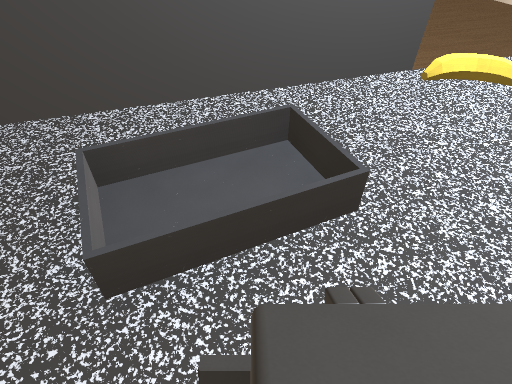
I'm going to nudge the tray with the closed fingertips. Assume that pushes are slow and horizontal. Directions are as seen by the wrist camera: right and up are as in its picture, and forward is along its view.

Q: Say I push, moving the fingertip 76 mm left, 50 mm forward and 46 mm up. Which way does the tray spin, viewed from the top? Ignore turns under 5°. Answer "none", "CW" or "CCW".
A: CW
